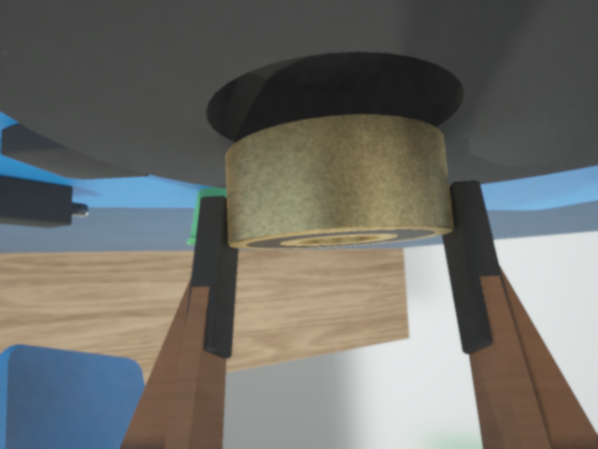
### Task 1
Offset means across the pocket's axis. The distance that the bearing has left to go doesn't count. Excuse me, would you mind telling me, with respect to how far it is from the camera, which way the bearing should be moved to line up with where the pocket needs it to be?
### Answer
Nearer the camera
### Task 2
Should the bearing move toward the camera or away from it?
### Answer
toward
